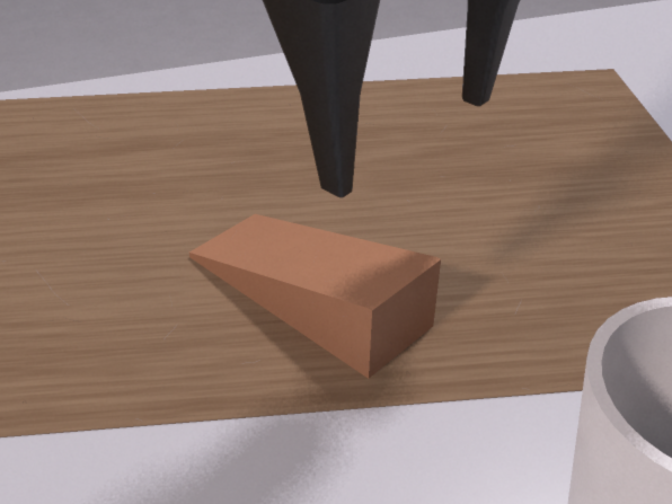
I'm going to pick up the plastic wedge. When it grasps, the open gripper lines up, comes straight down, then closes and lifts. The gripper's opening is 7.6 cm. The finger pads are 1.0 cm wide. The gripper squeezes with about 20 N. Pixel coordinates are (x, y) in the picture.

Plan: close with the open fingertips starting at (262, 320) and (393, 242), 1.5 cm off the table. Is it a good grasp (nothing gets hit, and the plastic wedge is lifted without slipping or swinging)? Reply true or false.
true
